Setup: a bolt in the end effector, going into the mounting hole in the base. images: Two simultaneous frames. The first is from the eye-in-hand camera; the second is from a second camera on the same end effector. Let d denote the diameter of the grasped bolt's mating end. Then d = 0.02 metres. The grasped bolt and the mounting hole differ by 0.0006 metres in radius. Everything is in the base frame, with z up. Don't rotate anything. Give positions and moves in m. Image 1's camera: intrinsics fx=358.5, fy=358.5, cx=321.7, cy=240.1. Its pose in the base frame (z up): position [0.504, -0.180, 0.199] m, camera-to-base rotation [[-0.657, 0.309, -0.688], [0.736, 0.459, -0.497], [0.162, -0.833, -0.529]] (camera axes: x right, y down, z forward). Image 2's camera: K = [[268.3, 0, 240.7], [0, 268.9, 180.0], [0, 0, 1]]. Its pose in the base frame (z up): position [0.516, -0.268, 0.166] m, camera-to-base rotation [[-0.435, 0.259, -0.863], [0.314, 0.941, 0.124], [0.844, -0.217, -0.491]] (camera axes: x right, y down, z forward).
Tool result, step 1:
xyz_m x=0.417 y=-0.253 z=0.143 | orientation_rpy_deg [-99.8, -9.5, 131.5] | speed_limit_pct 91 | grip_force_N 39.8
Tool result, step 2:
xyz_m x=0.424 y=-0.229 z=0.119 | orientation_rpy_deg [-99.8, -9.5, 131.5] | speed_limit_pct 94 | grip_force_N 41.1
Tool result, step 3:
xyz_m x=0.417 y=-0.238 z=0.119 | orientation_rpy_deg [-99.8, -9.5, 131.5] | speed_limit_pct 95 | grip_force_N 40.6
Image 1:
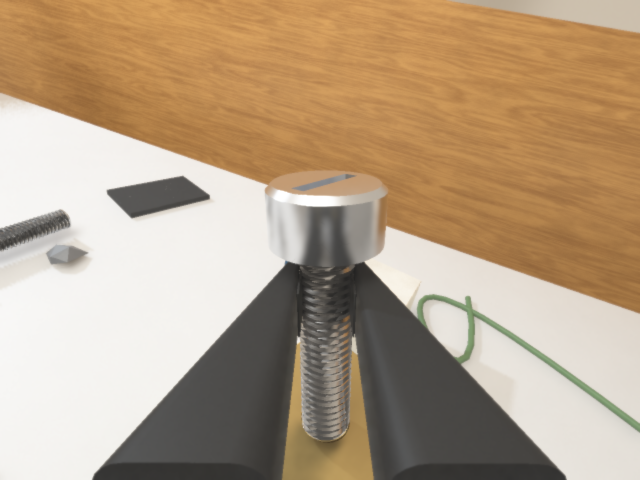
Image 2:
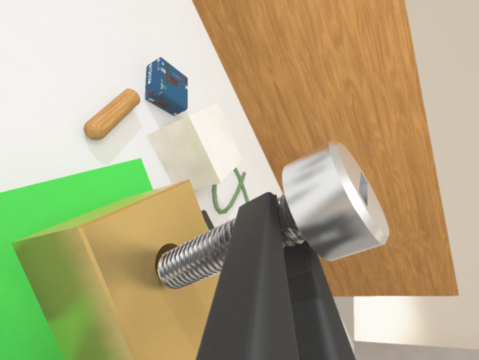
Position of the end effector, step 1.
x=0.417 y=-0.253 z=0.143
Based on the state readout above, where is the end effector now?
x=0.417 y=-0.238 z=0.119
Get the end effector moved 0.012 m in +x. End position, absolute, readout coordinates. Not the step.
x=0.429 y=-0.238 z=0.119
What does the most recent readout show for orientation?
[-99.8, -9.5, 131.5]
